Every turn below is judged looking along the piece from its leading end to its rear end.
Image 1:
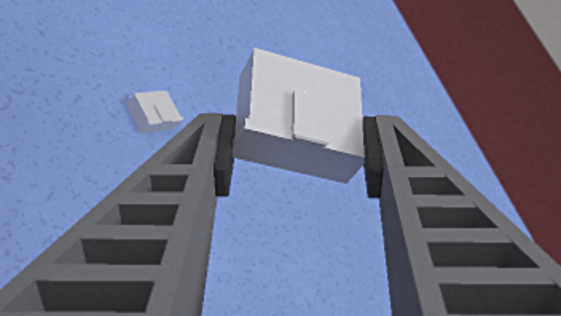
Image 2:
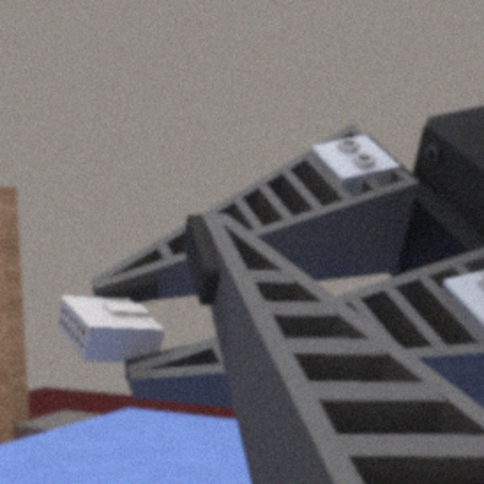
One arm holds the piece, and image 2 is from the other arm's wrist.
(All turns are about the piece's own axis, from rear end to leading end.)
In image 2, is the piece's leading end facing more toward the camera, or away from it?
Toward

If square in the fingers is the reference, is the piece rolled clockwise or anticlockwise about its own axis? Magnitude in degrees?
Anticlockwise, 21.9°

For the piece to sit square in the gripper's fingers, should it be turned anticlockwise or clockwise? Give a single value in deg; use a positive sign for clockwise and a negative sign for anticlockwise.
21.9
